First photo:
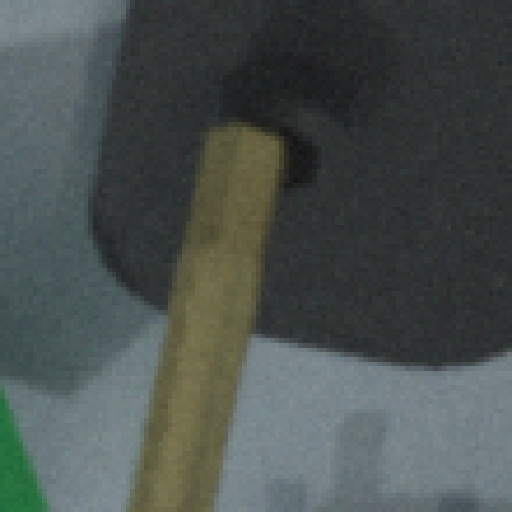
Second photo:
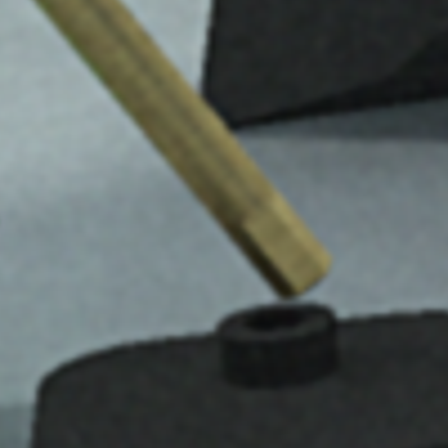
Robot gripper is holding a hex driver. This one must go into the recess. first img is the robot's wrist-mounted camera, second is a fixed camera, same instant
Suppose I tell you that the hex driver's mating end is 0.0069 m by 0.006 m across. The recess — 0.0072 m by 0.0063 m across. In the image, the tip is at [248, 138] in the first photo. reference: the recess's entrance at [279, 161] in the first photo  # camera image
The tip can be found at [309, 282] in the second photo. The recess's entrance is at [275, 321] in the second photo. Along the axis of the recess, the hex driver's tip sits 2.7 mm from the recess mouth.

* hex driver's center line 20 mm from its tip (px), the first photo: [196, 383]
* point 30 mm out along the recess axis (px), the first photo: [245, 432]
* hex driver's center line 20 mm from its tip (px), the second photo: [188, 135]
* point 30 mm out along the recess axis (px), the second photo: [241, 42]
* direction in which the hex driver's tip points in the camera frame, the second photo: [0.54, 0.76, 0.37]
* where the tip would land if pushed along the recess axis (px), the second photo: [312, 307]
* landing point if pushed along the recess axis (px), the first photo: [251, 115]

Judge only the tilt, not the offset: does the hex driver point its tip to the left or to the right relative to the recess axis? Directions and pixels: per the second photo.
right

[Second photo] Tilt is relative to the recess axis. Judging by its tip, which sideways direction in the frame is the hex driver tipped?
Right

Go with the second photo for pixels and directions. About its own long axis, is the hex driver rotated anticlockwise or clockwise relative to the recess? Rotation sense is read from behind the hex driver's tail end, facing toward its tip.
anticlockwise

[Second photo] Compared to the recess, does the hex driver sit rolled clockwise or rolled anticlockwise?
anticlockwise

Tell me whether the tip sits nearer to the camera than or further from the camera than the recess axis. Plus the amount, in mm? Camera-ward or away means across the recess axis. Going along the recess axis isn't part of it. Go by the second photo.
3 mm further

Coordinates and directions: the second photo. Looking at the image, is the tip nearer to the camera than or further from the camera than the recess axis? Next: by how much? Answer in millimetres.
3 mm further
